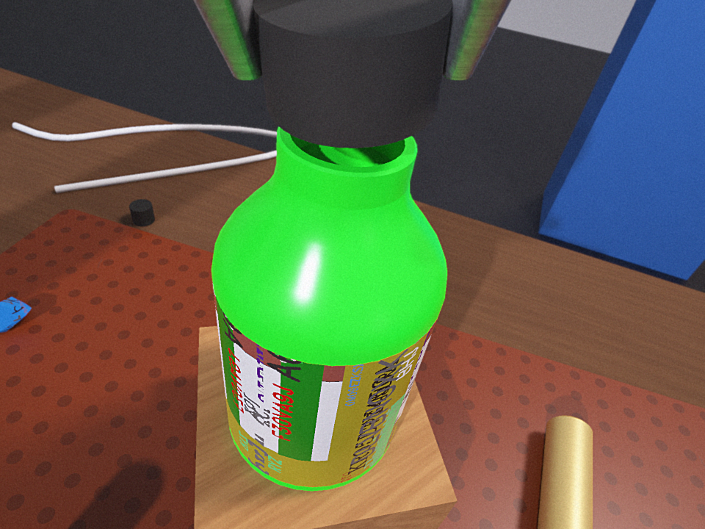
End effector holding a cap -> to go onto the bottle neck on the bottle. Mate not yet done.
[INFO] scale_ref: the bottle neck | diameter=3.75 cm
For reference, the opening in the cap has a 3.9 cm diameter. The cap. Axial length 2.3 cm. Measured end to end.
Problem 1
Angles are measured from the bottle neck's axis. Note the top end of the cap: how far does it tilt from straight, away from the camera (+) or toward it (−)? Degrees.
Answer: -5°
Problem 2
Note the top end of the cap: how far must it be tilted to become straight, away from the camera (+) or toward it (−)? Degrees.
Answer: 5°
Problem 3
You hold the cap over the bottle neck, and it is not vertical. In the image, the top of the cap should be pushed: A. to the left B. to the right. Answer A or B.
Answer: B
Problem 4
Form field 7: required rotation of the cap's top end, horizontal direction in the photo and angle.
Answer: Right, 7°
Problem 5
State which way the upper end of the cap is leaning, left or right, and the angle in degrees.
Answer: Left, 7 degrees
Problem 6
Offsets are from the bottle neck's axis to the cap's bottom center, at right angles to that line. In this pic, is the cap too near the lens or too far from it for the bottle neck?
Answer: Too near
